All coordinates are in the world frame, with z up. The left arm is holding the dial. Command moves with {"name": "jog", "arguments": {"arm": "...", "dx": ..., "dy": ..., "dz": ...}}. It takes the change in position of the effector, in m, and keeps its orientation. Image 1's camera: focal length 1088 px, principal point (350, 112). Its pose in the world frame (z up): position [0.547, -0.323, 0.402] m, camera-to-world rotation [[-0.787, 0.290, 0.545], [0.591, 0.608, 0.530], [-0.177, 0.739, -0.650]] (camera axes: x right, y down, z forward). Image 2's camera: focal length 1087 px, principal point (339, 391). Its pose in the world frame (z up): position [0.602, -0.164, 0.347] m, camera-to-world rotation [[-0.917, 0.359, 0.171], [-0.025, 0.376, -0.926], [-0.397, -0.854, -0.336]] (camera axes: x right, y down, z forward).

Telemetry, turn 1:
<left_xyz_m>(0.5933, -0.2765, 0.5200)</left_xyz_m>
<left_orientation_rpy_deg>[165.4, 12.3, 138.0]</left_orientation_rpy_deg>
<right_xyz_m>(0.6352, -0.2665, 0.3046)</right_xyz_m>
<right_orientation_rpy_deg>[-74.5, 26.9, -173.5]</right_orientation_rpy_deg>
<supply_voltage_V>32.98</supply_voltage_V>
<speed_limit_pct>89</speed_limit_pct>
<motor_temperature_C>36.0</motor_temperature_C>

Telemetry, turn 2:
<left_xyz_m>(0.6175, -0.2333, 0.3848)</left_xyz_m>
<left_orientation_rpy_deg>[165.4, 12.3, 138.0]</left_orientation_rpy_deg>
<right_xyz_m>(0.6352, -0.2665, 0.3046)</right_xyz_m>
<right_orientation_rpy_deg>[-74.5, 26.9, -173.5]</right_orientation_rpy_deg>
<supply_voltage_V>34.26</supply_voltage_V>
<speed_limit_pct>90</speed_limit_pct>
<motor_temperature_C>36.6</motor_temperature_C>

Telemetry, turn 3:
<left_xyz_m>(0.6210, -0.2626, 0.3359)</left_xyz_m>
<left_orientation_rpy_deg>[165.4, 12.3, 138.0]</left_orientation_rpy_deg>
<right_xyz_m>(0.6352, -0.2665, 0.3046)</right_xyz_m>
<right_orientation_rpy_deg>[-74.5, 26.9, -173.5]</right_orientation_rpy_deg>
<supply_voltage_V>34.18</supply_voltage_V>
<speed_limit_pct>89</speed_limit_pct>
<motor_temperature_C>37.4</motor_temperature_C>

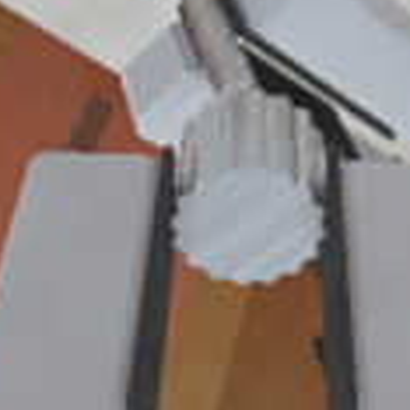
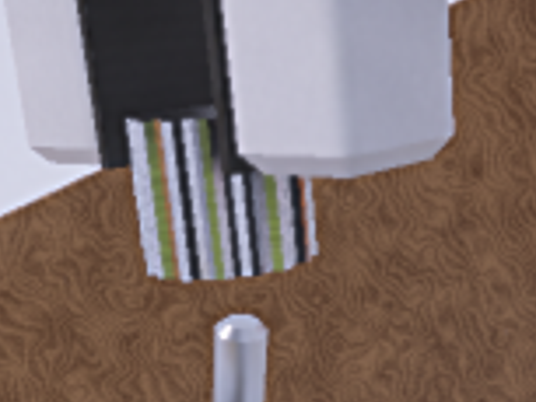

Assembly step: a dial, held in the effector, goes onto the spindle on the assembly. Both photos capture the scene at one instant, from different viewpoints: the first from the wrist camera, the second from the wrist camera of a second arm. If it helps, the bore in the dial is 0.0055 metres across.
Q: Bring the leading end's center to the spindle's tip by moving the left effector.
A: {"name": "jog", "arguments": {"arm": "left", "dx": 0.0022, "dy": -0.0019, "dz": -0.0063}}
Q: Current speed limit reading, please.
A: 89%
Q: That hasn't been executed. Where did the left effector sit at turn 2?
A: (0.6175, -0.2333, 0.3848)
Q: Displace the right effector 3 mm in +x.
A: {"name": "jog", "arguments": {"arm": "right", "dx": 0.0030, "dy": 0.0000, "dz": 0.0000}}
